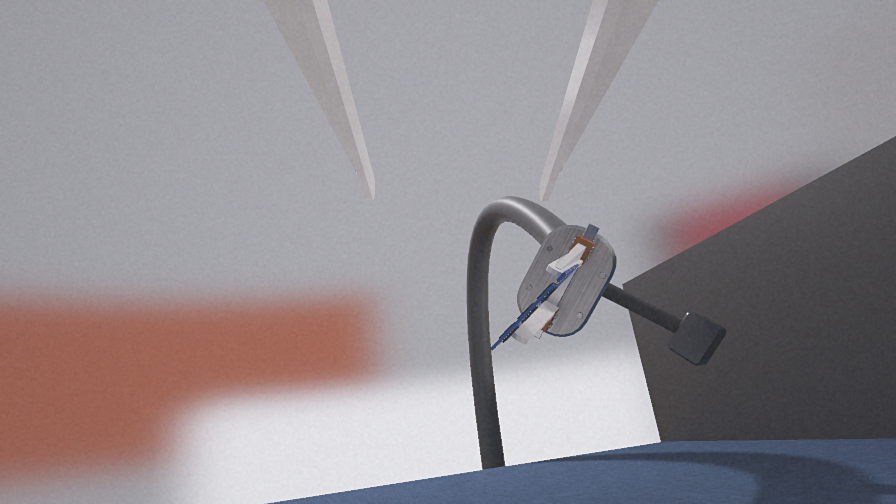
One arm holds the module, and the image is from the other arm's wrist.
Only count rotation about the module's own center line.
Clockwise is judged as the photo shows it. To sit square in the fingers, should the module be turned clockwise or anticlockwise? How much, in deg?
Anticlockwise, 15°
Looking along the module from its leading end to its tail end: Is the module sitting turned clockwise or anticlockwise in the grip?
Clockwise
